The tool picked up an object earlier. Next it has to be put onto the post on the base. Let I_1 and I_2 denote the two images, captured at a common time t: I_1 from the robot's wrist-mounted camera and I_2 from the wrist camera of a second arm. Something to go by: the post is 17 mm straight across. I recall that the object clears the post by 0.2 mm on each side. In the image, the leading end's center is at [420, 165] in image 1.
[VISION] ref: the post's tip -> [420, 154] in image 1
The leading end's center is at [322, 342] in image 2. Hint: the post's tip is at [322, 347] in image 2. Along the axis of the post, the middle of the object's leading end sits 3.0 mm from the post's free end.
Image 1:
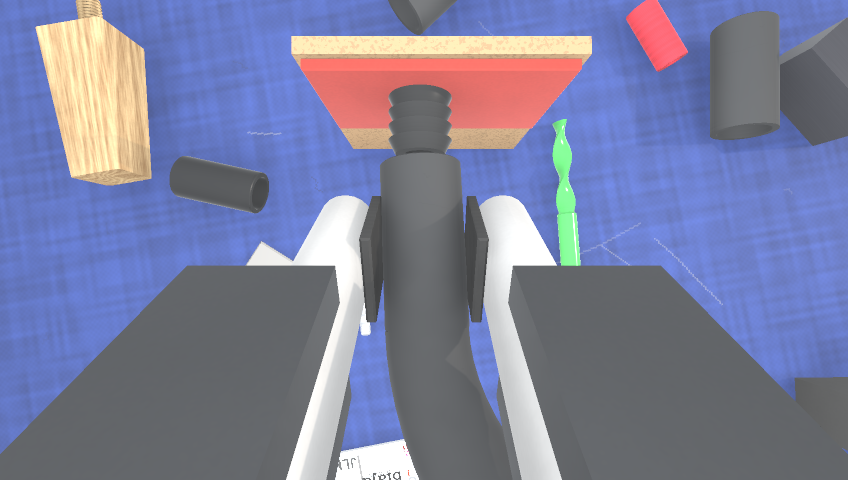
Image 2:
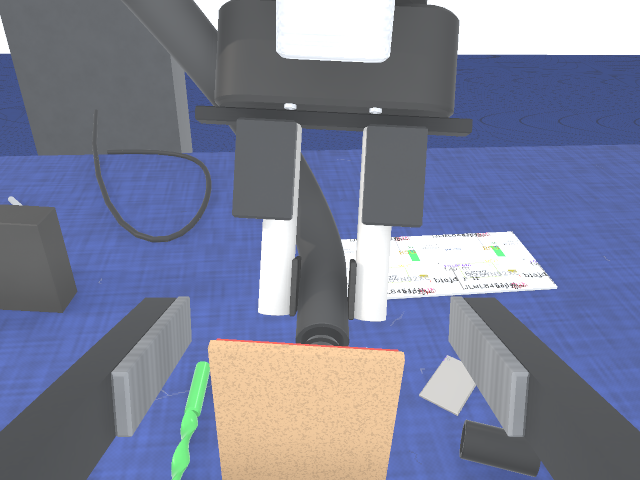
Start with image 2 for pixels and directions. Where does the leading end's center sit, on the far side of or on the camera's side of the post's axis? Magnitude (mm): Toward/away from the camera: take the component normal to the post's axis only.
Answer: 0.0 mm

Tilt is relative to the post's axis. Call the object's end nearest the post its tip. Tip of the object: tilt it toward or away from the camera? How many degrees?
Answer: Toward, 4°

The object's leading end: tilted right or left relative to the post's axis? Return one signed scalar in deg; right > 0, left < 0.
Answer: 3

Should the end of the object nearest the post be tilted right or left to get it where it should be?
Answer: left

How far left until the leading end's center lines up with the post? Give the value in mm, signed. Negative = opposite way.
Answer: 0.0
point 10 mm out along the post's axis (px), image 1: [420, 191]
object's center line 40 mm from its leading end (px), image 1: [426, 317]
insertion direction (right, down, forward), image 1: [0.00, -1.00, 0.04]
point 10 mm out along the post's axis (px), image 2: [323, 330]
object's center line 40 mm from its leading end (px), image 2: [323, 276]
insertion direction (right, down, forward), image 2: [-0.05, 0.53, -0.84]
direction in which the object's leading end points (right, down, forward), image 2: [-0.01, 0.60, -0.80]
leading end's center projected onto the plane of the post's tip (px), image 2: [322, 347]
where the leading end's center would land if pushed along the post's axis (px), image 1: [420, 154]
